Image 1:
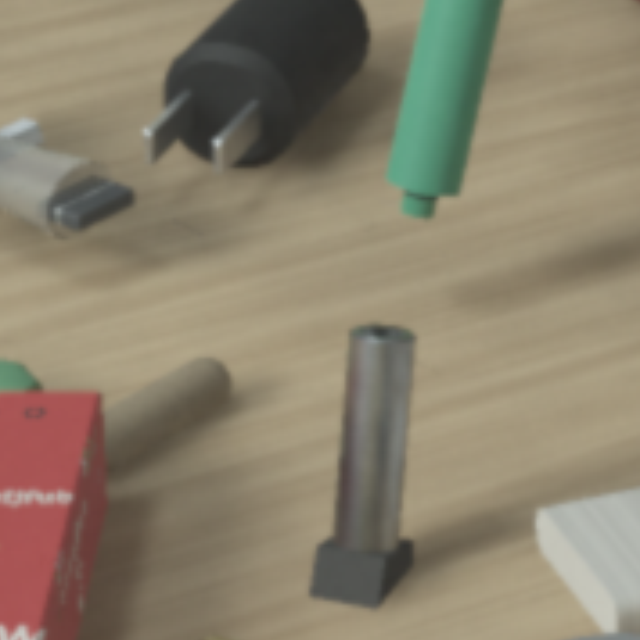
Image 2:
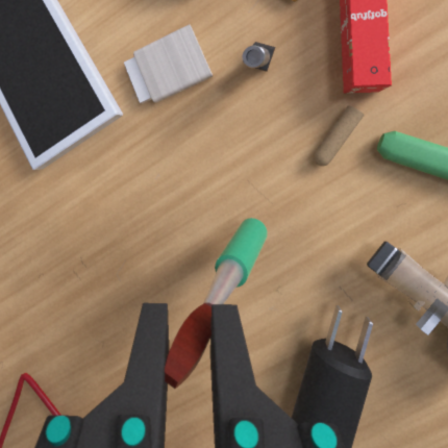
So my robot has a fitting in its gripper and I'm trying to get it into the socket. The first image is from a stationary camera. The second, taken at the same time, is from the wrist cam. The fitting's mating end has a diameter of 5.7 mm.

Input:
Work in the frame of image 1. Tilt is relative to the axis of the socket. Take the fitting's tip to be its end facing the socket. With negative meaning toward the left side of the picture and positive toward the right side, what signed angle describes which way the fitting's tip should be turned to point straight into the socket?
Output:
+7°
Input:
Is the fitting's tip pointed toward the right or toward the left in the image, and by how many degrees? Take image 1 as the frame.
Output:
Toward the left, 7°
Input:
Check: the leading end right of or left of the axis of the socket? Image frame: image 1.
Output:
right
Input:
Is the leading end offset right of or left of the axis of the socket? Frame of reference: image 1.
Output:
right
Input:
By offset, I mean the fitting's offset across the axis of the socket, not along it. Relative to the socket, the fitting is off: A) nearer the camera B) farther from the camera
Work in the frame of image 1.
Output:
B
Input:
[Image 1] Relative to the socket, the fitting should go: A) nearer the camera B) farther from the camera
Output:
A
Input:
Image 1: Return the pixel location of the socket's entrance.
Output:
(383, 332)
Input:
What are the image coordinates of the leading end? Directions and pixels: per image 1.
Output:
(416, 214)
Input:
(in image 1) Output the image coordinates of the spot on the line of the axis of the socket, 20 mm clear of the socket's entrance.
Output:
(394, 199)
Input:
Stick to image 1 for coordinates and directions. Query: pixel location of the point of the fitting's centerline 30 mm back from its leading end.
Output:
(456, 38)
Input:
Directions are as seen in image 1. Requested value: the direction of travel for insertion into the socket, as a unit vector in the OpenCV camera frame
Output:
[-0.10, 0.98, 0.15]
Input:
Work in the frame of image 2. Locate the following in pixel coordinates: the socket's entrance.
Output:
(253, 56)
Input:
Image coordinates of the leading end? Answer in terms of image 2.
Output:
(255, 226)
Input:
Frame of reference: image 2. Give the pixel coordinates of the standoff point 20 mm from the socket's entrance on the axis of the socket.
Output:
(247, 56)
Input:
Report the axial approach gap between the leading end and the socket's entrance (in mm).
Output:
0 mm
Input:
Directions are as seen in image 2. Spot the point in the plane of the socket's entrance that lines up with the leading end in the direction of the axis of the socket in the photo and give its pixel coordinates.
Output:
(256, 226)
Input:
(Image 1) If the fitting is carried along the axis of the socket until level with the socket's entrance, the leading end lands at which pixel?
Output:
(416, 217)
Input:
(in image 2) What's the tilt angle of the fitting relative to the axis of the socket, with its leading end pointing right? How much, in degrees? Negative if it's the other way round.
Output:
7
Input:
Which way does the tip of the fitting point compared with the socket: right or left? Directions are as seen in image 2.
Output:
Right
